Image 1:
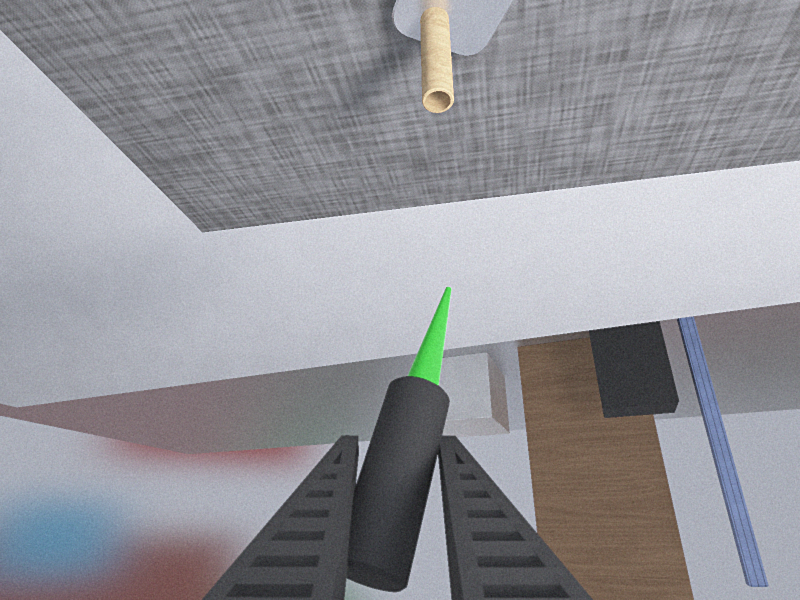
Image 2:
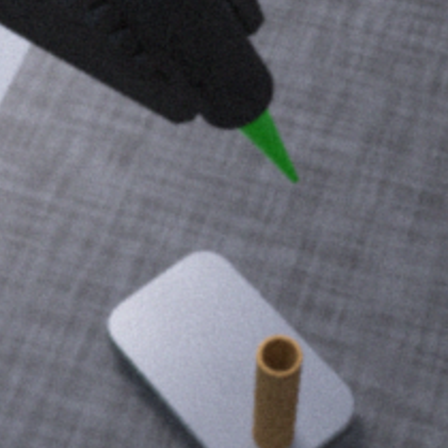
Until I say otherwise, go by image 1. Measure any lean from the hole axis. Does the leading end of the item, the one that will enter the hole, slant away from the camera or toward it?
away

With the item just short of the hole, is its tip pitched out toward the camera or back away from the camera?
Back away from the camera

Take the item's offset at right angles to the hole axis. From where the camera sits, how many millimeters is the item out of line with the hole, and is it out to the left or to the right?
0.8 mm, to the right

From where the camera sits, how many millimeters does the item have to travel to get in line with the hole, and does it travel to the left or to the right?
0.8 mm, to the left

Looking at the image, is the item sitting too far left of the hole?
No

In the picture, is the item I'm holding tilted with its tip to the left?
No
